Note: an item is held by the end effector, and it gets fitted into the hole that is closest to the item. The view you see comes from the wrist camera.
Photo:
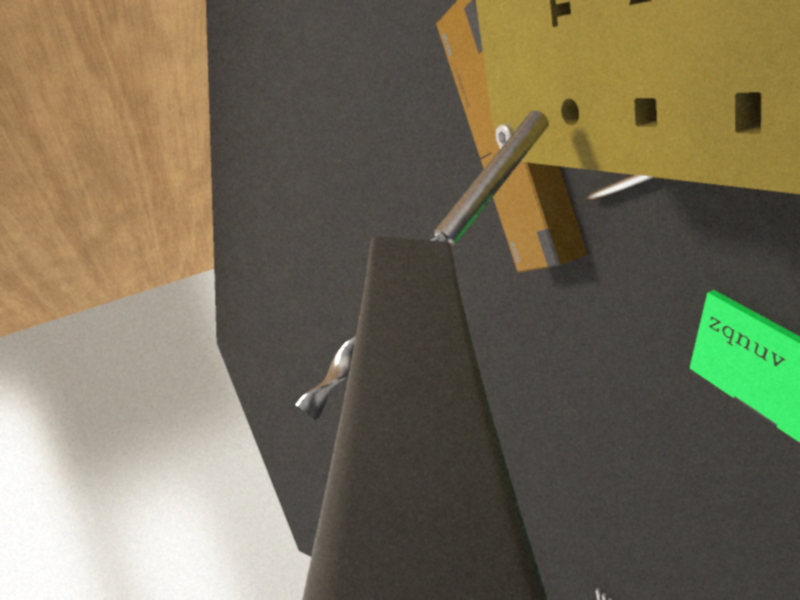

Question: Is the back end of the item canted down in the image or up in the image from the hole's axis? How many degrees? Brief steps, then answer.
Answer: Leading end at (540, 117)
50 mm back along its center line: (377, 322)
If it were straight, that would be at (291, 189)
The difference has a component of 152.7 px down in the image
At about 6.03 px/mm, that's 152.7 / 6.03 = 25.3 mm
Its back end leans asin(25.3 / 50) = 30° that way, so its leading end points up in the image
Answer: Down, 30°
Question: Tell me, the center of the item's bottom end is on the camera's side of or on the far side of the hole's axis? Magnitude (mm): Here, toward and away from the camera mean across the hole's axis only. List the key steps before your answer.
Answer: Leading end at (540, 117), hole at (570, 112)
Gap along the axis ≈ 6.3 mm
Pushed straight in, it lands at (566, 110)
Its miss has a component of 3.3 px away from the camera
Scale that way ≈ 3.49 px/mm
Offset = 3.3 / 3.49 = 0.9 mm
Answer: Far side, 0.9 mm
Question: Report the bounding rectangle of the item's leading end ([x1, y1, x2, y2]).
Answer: [532, 110, 548, 125]
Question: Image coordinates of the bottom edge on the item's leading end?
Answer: (545, 125)
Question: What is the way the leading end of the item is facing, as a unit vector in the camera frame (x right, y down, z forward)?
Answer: [0.60, -0.76, 0.23]
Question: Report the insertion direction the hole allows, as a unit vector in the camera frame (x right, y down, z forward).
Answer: [0.88, -0.33, 0.35]
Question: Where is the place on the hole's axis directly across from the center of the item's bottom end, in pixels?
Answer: (543, 119)
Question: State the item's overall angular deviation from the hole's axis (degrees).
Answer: 30°
